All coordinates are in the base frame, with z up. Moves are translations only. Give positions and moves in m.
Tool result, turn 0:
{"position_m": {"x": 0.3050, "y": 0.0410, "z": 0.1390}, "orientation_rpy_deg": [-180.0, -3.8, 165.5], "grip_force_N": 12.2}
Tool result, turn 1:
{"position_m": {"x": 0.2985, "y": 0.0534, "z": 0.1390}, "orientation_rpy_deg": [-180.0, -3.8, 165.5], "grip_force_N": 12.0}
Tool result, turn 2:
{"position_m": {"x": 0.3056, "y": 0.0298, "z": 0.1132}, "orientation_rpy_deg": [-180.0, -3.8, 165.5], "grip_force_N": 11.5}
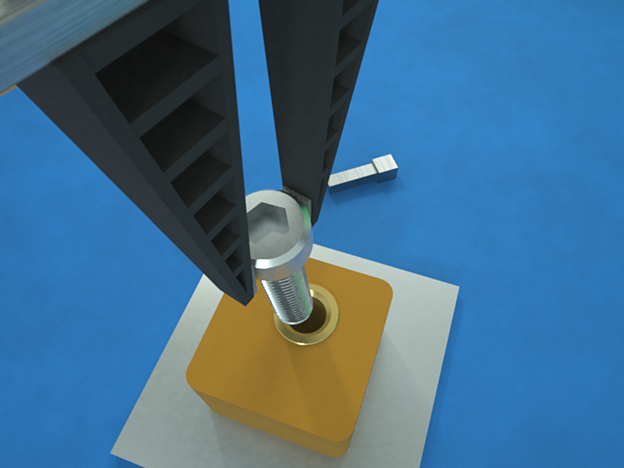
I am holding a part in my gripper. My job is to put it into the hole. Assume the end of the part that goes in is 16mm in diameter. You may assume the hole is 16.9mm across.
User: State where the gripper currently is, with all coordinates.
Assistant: {"x": 0.3056, "y": 0.0298, "z": 0.1132}
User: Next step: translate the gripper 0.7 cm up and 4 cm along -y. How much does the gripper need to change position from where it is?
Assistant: {"x": 0.0000, "y": -0.0400, "z": 0.0070}
